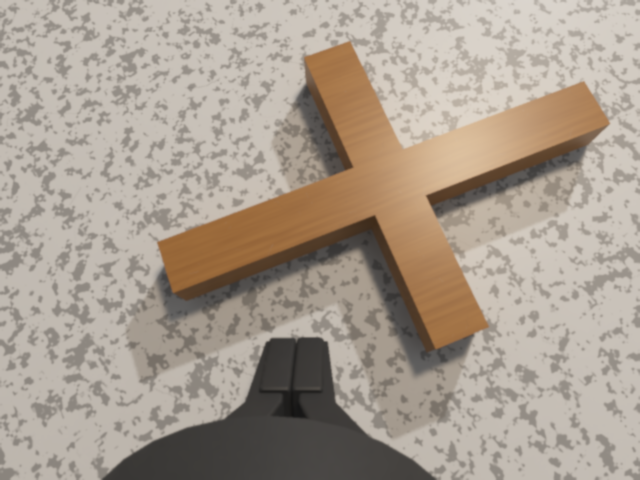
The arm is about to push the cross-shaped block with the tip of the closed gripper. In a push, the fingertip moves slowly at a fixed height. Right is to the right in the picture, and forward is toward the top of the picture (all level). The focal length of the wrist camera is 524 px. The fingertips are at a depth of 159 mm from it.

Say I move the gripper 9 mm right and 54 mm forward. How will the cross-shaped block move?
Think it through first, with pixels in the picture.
The push goes from [297, 361] to [325, 193].
In the picture, it goes mostly up.
The center of mass is at [386, 190].
The push's line passes left of the center of mass.
Pushing up, left of the center of mass, turns it clockwise.
Answer: It slides, and turns clockwise by about 20° (seen from above).

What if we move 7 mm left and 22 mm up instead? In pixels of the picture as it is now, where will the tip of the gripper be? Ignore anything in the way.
[265, 356]

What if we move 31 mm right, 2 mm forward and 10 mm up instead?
[404, 352]

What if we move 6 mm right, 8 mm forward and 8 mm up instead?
[315, 331]
